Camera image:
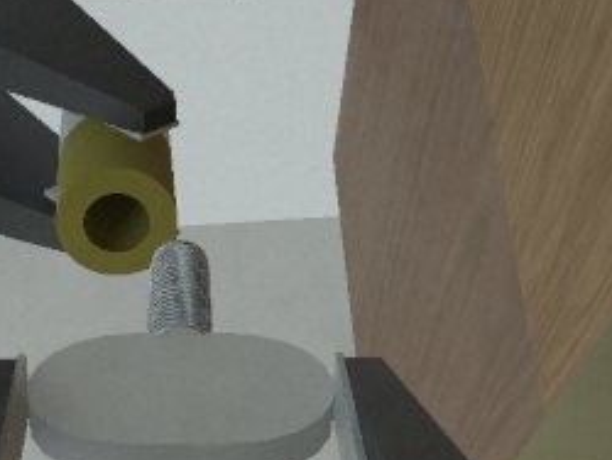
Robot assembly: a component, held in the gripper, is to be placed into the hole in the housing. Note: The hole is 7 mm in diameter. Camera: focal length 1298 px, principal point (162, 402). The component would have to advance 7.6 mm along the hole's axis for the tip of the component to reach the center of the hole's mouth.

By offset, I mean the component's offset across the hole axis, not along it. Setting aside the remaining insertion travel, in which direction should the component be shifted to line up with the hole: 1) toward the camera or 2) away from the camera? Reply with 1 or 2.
1

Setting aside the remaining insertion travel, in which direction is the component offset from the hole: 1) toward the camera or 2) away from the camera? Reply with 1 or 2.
2

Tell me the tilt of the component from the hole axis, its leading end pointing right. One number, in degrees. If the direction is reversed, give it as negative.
3

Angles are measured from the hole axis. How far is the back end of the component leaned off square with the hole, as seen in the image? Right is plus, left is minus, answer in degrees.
-3°

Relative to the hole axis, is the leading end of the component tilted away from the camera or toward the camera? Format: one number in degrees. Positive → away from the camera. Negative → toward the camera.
6

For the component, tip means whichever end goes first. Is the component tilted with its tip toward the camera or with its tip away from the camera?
It's tilted 6° with its tip away from the camera.
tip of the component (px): (179, 265)
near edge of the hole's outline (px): (114, 193)
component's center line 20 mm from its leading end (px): (180, 364)
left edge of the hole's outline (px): (83, 225)
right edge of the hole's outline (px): (150, 221)
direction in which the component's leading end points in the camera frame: [0.01, -0.52, 0.85]
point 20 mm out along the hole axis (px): (119, 330)
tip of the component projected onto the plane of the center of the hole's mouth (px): (176, 227)
